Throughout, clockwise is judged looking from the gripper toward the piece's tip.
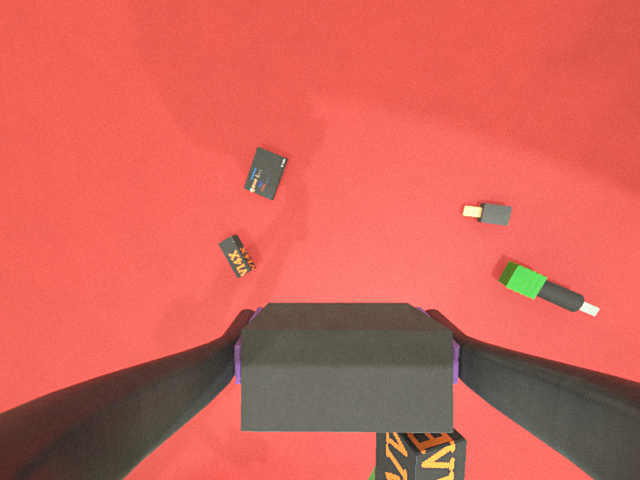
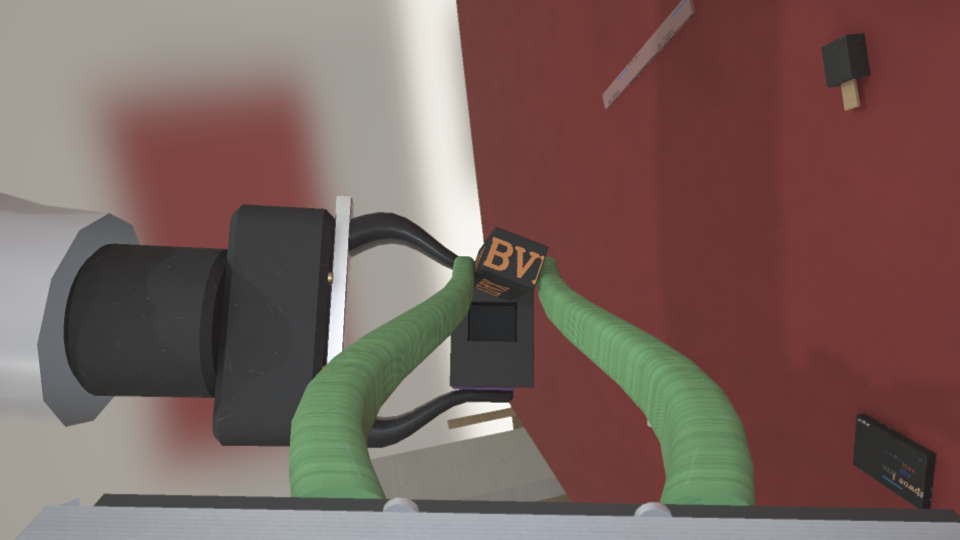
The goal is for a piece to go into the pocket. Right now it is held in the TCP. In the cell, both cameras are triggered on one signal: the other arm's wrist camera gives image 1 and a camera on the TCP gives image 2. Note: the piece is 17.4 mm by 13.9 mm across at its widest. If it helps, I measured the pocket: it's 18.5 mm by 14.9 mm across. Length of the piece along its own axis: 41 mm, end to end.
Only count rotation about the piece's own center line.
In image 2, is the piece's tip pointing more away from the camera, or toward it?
Away

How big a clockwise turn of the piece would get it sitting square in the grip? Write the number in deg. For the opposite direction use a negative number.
-19

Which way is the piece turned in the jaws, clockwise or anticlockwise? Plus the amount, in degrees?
Clockwise, 19°
